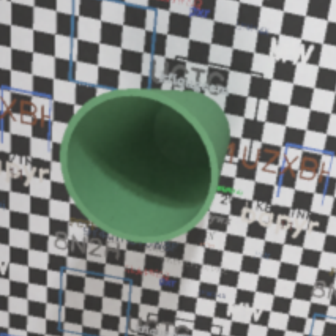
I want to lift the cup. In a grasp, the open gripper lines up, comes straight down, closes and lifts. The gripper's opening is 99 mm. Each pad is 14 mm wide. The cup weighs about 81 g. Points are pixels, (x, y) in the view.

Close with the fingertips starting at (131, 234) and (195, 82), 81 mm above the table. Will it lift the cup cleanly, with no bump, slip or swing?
Yes
